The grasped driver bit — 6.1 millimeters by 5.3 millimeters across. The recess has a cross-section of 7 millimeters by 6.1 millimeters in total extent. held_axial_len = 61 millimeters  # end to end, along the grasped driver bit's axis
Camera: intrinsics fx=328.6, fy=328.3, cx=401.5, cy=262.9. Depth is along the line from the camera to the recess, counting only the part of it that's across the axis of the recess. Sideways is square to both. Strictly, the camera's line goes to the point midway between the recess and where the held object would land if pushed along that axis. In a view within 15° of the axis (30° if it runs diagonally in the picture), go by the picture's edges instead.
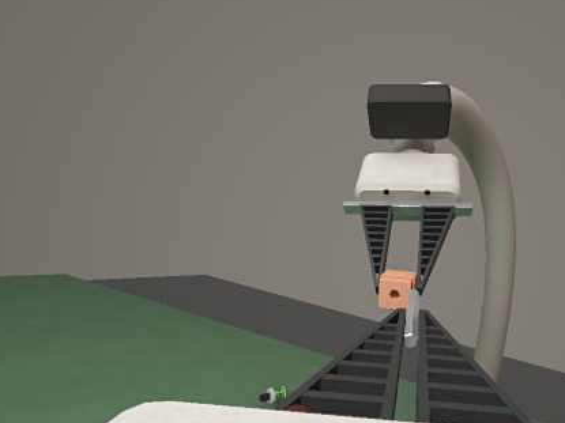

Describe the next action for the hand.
Swing the grasped driver bit's tail end 5° left, pivoting on its leading end. Twist it 22° clockwise, as seen from its tail end. Shift the grasped driver bit 9.5 mm left and 15.4 mm farther from the camera. Then push it straight in.
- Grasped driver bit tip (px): x=413, y=293
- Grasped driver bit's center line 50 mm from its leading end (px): x=411, y=329
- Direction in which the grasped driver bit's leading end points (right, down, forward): [0.05, -0.19, 0.98]
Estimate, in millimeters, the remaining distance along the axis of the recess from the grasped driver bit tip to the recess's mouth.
Hard to tell at this size: roughly 24 to 46 mm. A closer look would help.
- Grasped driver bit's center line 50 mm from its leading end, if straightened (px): x=399, y=326
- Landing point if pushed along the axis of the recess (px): x=418, y=281
